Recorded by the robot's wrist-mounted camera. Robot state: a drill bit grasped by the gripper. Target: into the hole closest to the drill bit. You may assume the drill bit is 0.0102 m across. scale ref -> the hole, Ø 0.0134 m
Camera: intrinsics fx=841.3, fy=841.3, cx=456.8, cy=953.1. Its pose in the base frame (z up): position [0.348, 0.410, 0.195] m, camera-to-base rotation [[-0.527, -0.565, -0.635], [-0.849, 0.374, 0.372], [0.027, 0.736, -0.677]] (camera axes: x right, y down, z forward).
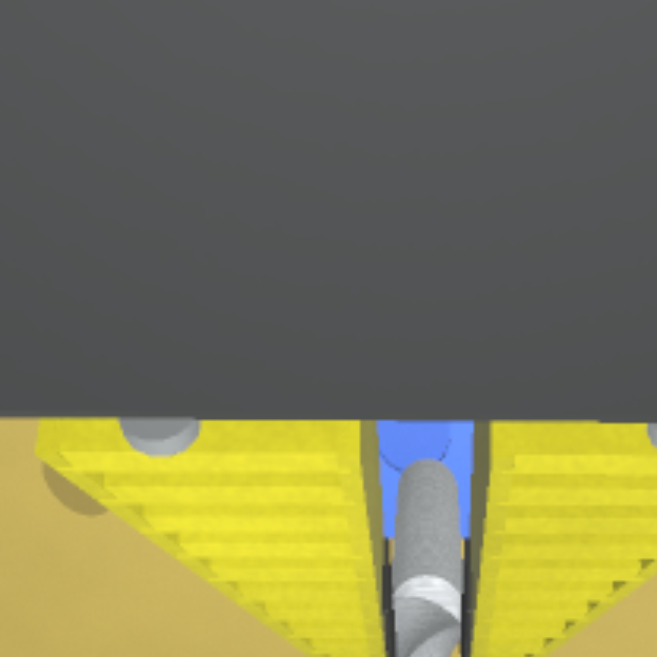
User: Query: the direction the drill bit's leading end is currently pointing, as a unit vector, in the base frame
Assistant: [-0.01, 0.00, -1.00]
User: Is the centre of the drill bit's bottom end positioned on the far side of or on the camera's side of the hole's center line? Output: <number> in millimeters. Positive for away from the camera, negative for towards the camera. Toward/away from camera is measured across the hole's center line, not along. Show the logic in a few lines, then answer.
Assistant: Leading end at (427, 490), hole at (412, 432)
Gap along the axis ≈ 11.8 mm
Pushed straight in, it lands at (427, 466)
Its miss has a component of 32.7 px away from the camera
Scale that way ≈ 6.31 px/mm
Offset = 32.7 / 6.31 = 5.2 mm
Answer: 5.2
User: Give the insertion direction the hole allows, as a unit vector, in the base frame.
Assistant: [0.00, 0.00, -1.00]
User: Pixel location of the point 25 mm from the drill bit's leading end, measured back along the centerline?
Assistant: (427, 549)
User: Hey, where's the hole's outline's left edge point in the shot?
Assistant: (373, 431)
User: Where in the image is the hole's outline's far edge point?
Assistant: (412, 474)
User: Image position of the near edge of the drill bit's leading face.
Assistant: (428, 463)
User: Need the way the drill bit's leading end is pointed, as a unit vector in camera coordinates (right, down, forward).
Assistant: [-0.02, -0.73, 0.68]
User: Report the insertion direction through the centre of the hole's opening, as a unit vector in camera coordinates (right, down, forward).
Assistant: [-0.03, -0.74, 0.68]
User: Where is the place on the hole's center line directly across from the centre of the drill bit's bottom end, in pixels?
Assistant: (411, 455)
